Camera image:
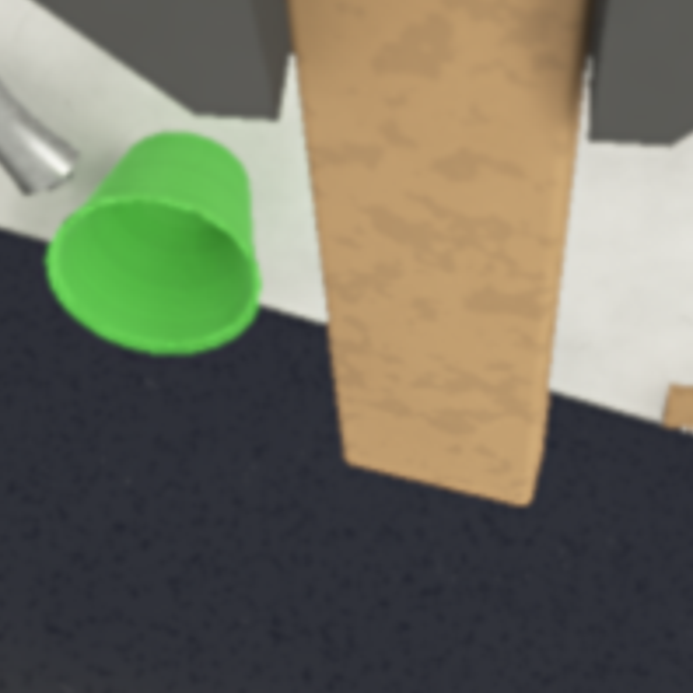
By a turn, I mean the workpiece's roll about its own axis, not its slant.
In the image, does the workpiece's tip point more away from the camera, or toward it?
away
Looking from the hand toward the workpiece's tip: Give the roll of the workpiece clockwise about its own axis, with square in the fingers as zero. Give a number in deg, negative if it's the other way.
10
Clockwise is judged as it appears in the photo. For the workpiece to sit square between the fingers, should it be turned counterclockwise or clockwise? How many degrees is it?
10° counterclockwise
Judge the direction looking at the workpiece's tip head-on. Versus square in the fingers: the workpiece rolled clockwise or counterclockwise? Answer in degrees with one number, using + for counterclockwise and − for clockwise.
10
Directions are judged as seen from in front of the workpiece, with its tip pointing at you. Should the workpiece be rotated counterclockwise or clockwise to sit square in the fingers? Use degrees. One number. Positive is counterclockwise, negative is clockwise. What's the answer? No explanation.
-10
